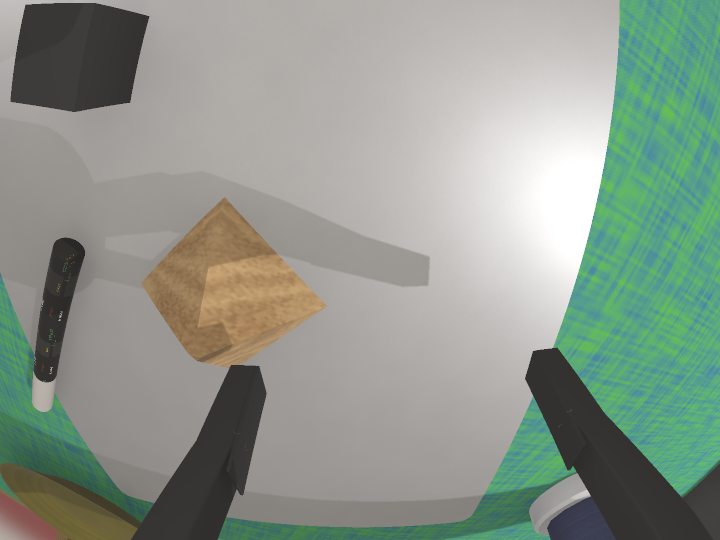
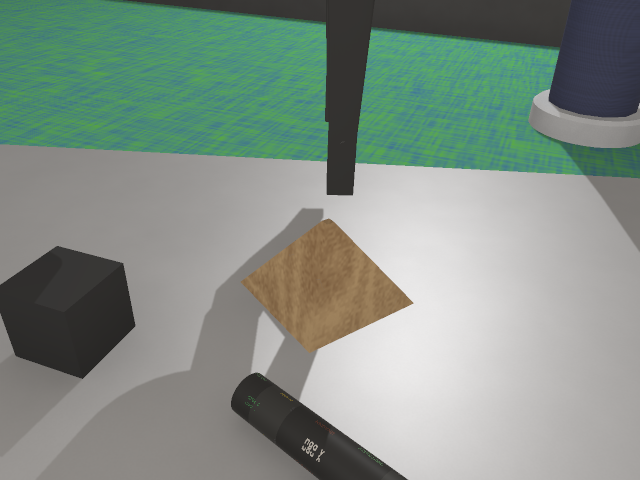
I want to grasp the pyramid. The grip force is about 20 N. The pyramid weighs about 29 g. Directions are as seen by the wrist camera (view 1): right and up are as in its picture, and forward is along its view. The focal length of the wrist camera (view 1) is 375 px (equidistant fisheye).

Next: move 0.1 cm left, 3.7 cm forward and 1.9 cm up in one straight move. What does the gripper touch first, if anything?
The pyramid

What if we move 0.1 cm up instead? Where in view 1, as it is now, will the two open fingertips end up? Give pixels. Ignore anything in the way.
(263, 377) and (528, 363)

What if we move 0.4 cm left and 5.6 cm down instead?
(265, 520) and (499, 508)
